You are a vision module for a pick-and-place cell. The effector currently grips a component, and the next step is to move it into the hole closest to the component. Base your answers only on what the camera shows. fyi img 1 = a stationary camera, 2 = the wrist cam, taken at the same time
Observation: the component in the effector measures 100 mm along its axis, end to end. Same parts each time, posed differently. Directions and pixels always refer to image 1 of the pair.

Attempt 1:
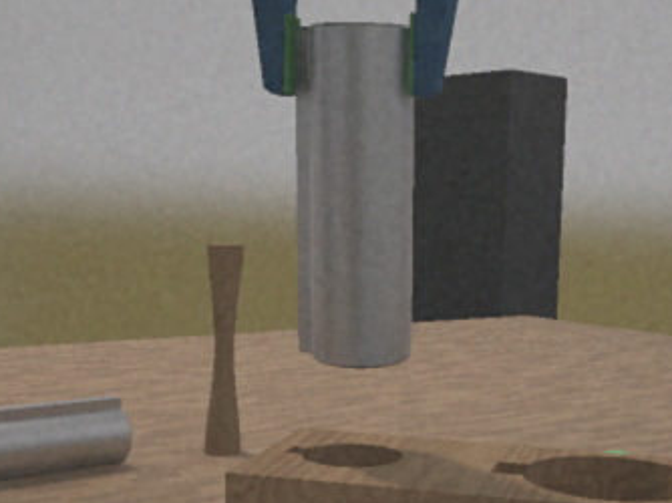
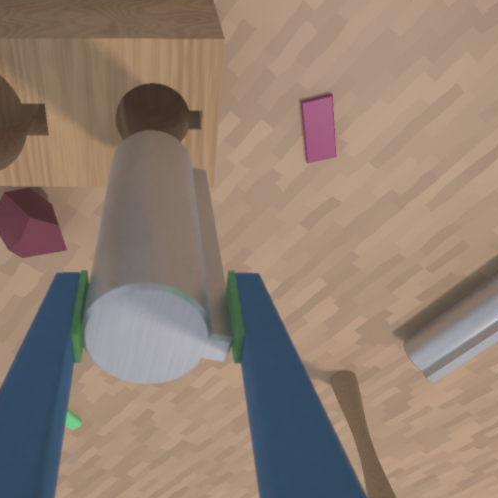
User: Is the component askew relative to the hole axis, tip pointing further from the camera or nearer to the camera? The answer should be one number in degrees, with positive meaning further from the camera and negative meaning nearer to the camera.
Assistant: +5
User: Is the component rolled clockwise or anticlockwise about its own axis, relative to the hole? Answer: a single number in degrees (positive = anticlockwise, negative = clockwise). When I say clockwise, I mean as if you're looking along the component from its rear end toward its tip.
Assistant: -11
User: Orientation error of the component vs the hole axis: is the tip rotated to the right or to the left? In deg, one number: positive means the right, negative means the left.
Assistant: +2
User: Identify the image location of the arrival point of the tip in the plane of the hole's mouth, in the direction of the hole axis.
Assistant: [359, 450]
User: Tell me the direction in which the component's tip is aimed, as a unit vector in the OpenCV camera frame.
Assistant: [-0.01, 0.98, 0.19]
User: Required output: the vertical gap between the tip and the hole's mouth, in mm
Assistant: 29.4 mm

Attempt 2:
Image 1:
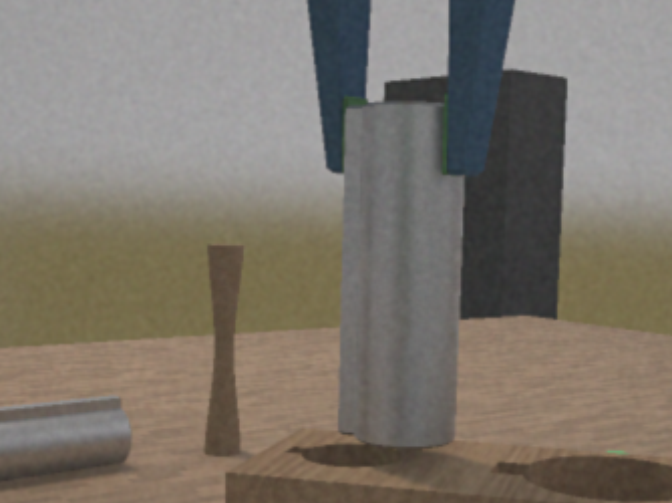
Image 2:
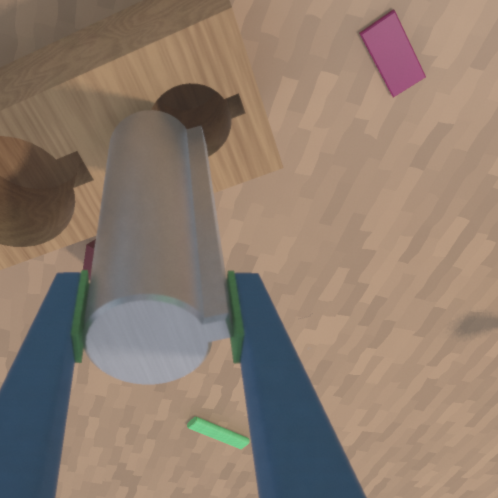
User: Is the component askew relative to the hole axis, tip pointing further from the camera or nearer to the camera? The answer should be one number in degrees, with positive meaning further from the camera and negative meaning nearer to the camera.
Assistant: 0
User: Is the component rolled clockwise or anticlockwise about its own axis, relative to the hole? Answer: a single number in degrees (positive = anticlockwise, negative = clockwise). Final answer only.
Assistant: -7
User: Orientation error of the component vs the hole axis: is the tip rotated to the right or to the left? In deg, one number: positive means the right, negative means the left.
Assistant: 0
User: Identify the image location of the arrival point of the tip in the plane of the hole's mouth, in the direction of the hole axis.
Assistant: [403, 459]
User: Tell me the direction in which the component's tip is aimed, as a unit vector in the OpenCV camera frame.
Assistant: [-0.03, 1.00, 0.09]
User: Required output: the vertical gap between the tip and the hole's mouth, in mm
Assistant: 6.2 mm
